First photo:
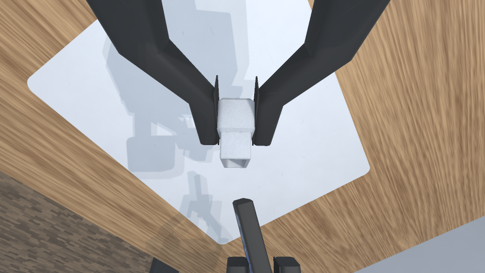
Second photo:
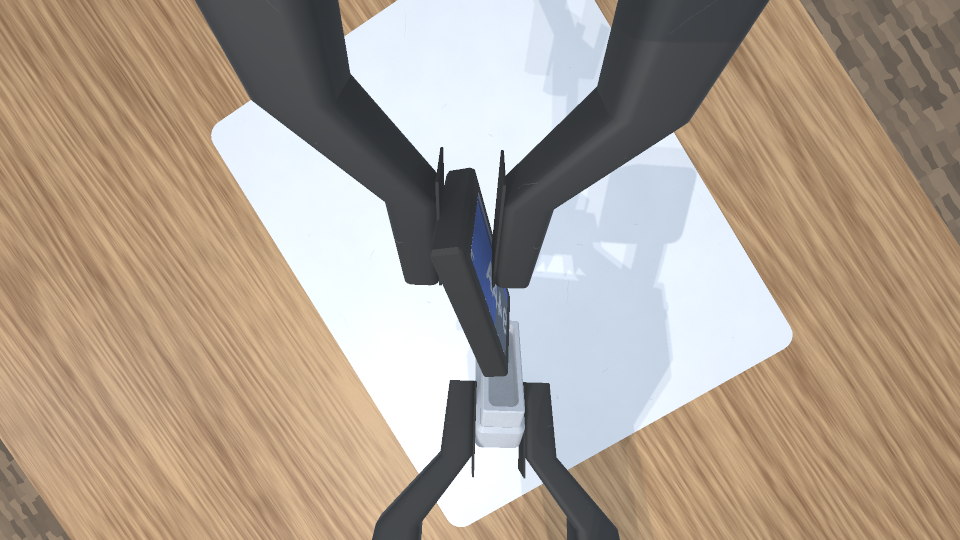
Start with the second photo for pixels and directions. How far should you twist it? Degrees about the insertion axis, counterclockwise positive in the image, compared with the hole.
+4
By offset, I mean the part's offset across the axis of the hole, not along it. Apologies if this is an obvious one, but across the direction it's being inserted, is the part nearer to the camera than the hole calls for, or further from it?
nearer
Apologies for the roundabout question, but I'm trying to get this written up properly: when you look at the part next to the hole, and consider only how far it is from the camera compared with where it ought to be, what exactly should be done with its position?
Move it farther from the camera
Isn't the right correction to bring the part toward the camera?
No
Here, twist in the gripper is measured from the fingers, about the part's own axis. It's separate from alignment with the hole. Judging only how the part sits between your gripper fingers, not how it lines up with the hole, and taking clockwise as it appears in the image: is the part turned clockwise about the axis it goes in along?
Yes
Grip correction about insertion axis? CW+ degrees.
-4°
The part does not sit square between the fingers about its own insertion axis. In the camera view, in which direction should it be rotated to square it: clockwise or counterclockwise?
Counterclockwise
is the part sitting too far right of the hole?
no
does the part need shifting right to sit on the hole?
yes
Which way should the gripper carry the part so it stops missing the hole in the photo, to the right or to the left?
It should carry it to the right.
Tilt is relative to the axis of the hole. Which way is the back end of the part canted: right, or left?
It's canted left.
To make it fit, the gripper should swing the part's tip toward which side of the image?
Left
